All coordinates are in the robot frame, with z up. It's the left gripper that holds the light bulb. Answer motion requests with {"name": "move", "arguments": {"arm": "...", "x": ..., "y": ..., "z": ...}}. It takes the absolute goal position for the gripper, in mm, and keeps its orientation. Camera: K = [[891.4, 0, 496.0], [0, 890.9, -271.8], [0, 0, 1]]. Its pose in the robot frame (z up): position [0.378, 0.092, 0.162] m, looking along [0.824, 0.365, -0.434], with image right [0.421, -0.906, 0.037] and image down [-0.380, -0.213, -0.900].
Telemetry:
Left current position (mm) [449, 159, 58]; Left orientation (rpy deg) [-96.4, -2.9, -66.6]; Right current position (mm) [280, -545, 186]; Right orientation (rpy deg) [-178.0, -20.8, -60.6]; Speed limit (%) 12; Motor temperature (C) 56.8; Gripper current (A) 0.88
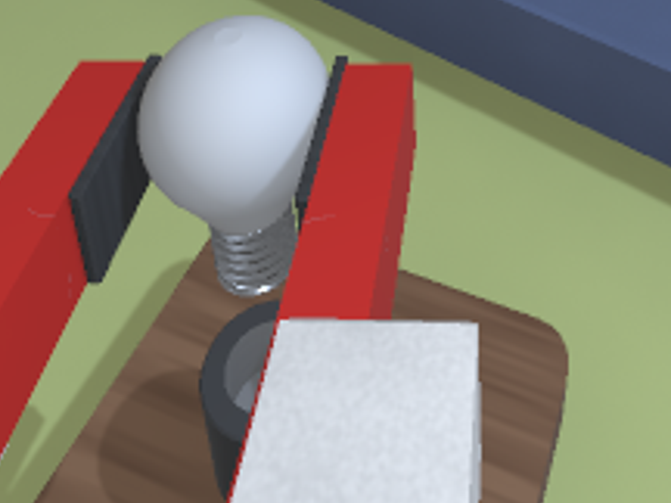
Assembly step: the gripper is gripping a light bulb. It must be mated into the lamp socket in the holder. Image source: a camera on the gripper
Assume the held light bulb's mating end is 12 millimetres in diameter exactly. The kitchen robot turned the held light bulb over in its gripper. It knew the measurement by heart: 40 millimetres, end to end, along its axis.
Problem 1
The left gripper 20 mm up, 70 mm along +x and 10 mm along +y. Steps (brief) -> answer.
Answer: Now at [449, 159, 58]
Move by [70, 10, 20]
x: 449 + 70 = 519
y: 159 + 10 = 169
z: 58 + 20 = 78
=> {"name": "move", "arguments": {"arm": "left", "x": 519, "y": 169, "z": 78}}

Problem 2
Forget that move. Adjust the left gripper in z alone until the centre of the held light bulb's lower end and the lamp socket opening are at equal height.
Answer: {"name": "move", "arguments": {"arm": "left", "x": 449, "y": 159, "z": 35}}
